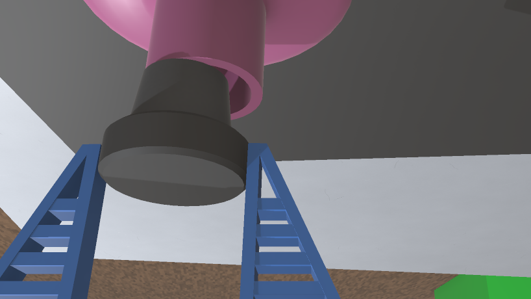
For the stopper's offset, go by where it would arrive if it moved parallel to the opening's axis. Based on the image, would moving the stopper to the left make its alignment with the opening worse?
Yes

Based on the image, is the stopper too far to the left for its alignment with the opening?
Yes

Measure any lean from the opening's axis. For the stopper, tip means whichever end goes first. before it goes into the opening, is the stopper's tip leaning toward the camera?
yes

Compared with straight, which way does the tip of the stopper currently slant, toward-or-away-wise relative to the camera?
Toward the camera

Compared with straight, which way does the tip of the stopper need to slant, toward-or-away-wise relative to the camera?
Away from the camera

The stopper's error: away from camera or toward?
Toward the camera.

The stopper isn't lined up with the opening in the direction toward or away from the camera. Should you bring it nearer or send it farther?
Farther
